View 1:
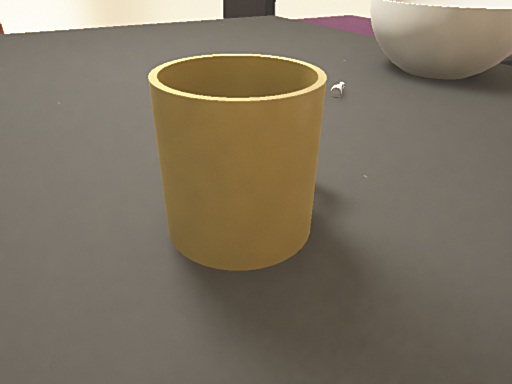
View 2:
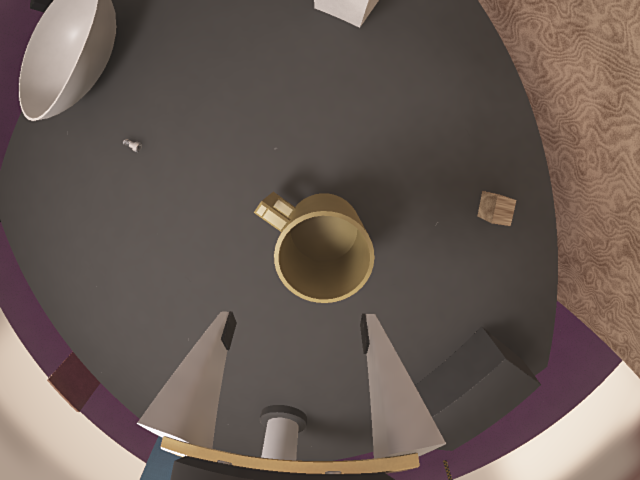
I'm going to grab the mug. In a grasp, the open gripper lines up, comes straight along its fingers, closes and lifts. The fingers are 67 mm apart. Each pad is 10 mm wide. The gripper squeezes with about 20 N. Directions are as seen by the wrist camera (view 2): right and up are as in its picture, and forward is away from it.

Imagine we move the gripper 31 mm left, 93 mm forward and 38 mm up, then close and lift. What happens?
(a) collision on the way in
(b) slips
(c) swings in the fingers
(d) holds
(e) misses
d

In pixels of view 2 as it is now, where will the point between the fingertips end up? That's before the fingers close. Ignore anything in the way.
[271, 243]

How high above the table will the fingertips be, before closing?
61 mm

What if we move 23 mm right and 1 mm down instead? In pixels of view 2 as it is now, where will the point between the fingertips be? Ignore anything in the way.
[340, 321]

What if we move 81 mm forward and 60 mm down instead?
[306, 355]

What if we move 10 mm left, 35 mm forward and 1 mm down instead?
[285, 304]

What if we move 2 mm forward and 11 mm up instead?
[296, 297]
